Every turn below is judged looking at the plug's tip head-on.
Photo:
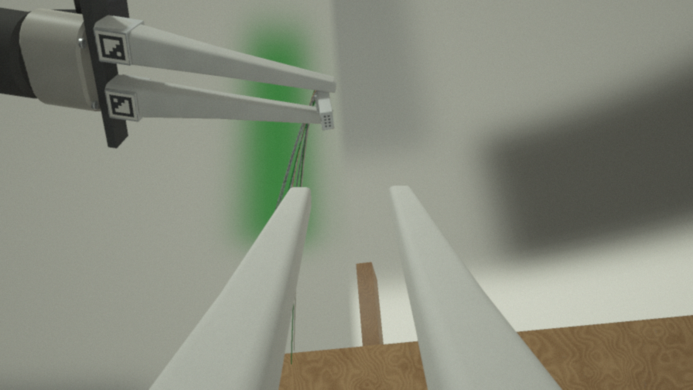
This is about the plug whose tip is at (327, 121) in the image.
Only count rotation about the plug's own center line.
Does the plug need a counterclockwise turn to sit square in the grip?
No
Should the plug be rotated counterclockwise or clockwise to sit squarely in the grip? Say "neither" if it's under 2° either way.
Clockwise
